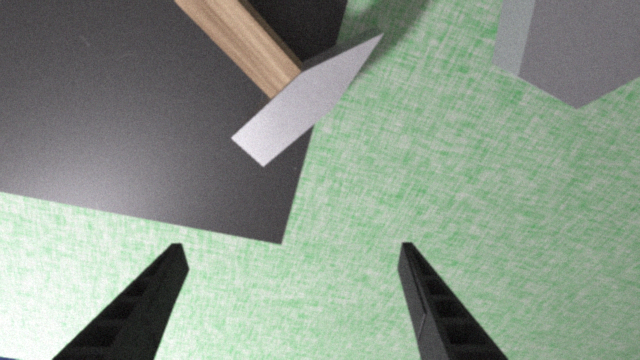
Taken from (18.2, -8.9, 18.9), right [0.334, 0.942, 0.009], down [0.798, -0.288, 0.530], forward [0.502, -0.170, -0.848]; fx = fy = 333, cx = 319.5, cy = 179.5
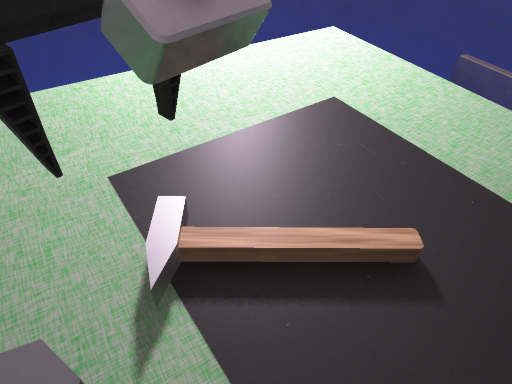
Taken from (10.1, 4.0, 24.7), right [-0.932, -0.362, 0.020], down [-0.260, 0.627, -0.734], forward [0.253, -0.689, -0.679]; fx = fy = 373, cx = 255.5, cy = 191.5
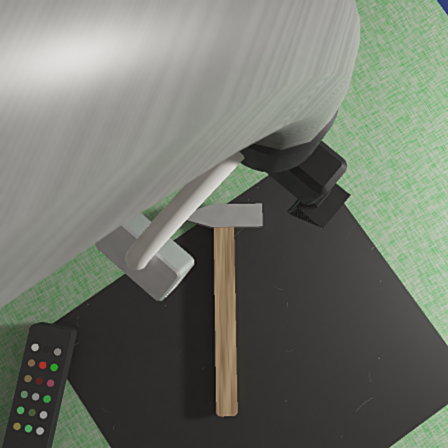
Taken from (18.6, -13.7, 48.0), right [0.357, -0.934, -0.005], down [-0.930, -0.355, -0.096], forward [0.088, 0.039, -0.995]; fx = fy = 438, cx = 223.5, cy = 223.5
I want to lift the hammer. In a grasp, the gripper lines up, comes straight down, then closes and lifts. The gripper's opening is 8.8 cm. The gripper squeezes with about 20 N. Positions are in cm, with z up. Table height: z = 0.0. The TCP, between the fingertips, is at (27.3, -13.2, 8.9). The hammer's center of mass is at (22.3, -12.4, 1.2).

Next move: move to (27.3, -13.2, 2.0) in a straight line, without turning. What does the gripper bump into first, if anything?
Nothing
